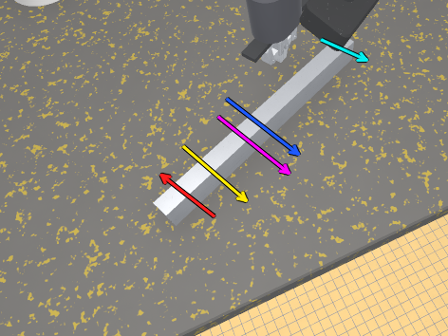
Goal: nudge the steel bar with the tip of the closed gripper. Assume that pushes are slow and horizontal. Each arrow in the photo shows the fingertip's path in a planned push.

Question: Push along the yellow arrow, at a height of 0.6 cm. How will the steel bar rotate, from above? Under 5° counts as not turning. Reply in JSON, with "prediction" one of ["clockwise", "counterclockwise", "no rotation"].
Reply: {"prediction": "counterclockwise"}
